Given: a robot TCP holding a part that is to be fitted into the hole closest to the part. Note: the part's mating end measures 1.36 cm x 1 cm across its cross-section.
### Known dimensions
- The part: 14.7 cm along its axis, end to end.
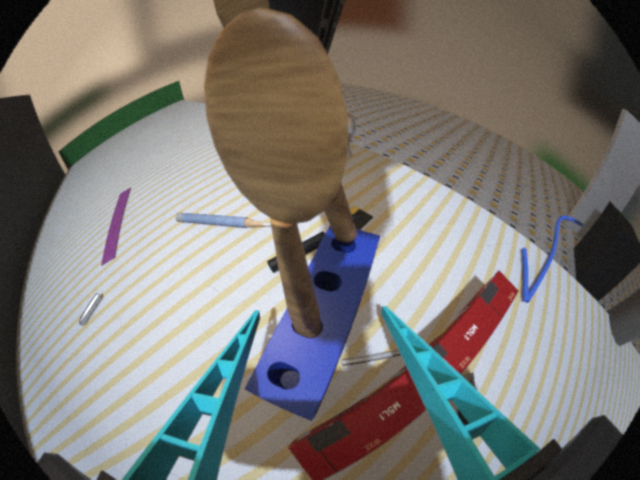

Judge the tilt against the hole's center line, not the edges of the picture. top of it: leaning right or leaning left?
left

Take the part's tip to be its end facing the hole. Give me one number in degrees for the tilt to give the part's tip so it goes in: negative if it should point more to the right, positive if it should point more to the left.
+15°

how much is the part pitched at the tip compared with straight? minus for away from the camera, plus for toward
-7°

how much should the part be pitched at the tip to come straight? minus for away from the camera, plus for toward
+7°

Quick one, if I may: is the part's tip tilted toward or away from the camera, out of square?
Away

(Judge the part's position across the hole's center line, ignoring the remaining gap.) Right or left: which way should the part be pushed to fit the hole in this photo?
It should be pushed to the left.

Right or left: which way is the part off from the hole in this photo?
It's off to the right.

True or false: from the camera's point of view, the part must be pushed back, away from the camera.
False

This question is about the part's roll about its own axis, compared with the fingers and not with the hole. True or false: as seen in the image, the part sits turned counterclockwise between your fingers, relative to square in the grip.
False

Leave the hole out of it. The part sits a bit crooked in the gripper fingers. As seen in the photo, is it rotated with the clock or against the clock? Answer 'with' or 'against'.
with
